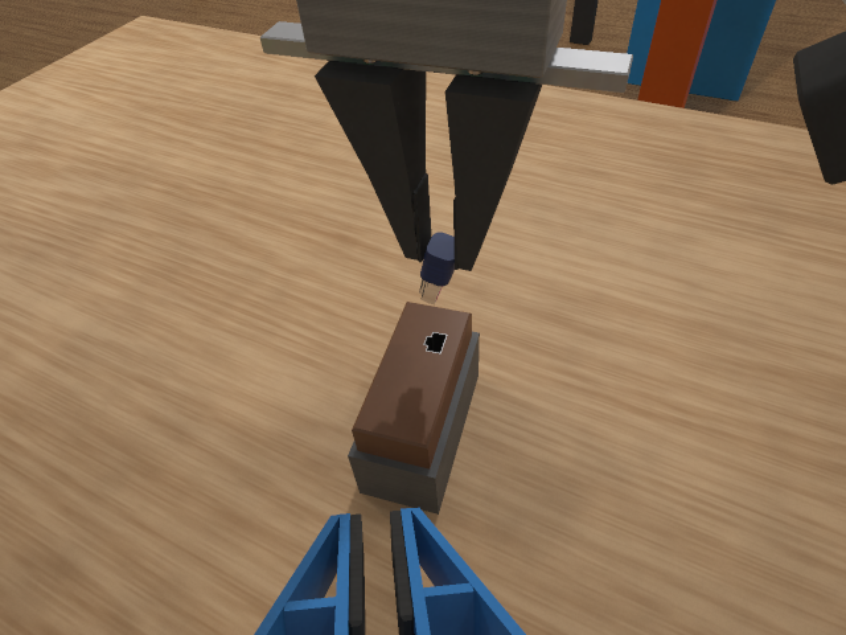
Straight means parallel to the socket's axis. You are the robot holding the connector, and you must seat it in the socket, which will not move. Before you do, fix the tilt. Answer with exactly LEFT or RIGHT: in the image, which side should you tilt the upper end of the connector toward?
LEFT

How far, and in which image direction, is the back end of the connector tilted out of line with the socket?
12° to the right

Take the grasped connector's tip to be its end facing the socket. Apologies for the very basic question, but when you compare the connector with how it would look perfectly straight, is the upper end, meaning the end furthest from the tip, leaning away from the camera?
No

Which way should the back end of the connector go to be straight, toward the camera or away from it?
Away from the camera, by 4°.
